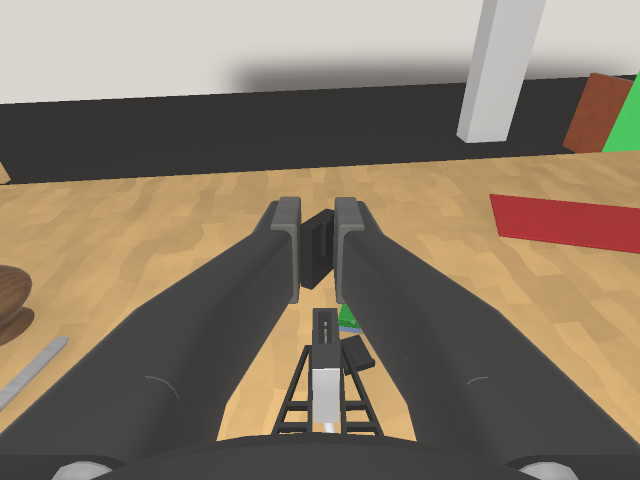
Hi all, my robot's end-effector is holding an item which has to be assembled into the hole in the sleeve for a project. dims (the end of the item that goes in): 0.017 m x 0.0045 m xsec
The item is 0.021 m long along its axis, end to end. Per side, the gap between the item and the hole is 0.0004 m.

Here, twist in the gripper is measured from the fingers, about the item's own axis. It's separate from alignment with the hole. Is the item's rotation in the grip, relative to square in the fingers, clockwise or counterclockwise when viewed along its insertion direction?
Clockwise
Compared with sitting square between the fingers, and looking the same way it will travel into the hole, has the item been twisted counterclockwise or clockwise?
clockwise
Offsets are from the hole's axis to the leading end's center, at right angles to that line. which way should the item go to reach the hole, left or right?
right
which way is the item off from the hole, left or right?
left
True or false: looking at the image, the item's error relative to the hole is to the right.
False
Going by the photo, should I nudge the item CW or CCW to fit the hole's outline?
Nudge it 29° CCW.
